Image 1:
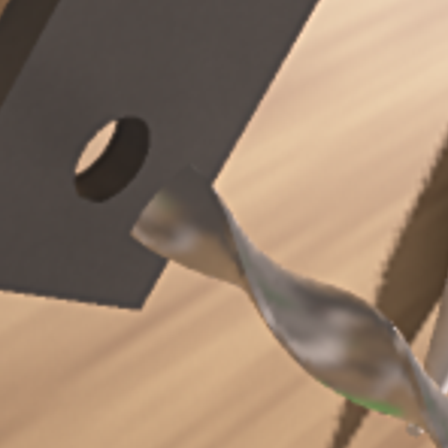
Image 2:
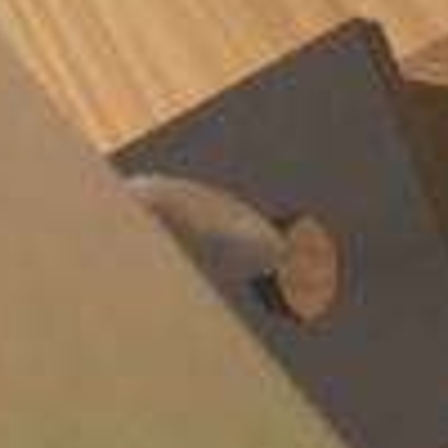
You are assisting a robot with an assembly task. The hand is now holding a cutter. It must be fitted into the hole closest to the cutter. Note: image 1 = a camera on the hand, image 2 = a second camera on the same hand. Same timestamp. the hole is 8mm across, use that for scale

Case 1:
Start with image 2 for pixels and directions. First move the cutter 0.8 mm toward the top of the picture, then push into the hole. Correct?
No. That move goes the wrong way. Tilt the cutter's tail end 9° toward the bottom of the picture, pivoting on its leading end. Move the cutter 0.8 mm toward the bottom of the picture. Then push it straight in.
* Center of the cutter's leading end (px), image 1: (162, 200)
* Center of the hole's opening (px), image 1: (112, 160)
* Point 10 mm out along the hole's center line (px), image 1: (202, 226)
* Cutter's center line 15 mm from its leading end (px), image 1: (306, 312)
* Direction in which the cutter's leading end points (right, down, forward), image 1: [-0.78, -0.60, 0.17]
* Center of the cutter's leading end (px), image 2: (252, 255)
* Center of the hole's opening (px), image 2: (291, 267)
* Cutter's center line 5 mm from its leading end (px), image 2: (212, 242)
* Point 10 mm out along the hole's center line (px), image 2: (213, 264)
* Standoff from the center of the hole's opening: 5.3 mm
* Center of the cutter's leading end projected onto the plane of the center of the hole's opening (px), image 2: (292, 257)
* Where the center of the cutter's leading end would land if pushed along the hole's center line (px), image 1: (115, 165)
